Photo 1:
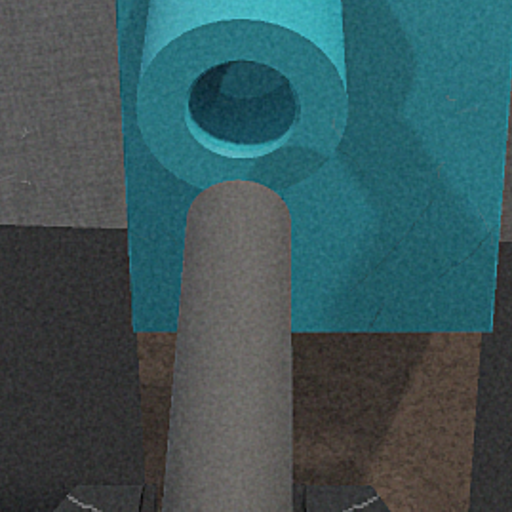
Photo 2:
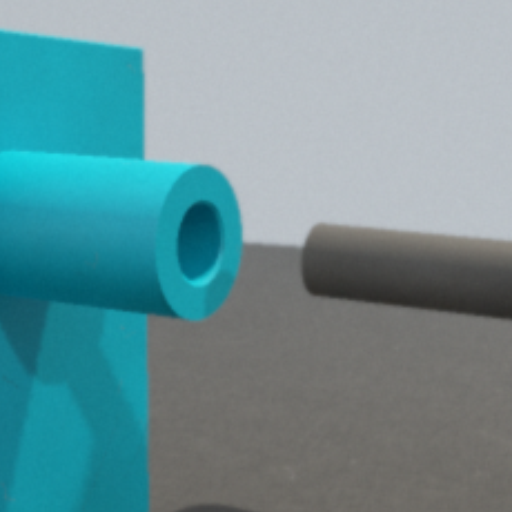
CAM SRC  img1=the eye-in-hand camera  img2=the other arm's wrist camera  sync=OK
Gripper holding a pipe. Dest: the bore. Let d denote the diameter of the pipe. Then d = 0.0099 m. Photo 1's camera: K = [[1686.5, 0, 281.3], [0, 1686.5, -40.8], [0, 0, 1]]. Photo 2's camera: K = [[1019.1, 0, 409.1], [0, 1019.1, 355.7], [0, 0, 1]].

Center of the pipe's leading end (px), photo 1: [238, 222]
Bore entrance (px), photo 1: [242, 110]
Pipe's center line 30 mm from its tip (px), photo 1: [229, 458]
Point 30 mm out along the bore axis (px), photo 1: [234, 299]
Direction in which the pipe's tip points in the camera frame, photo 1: [0.00, -0.48, 0.88]
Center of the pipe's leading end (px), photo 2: [318, 259]
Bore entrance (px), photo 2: [201, 243]
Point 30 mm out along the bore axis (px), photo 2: [398, 263]
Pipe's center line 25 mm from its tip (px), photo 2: [496, 278]
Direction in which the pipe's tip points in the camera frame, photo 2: [-0.93, -0.13, 0.36]
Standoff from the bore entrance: 18.3 mm
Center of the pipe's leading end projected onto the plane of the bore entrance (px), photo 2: [202, 247]
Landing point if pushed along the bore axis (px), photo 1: [242, 114]
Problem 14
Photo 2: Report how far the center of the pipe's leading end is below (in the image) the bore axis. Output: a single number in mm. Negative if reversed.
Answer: 0.5
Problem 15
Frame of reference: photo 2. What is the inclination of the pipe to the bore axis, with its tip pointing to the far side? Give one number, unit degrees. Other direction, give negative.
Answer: 0
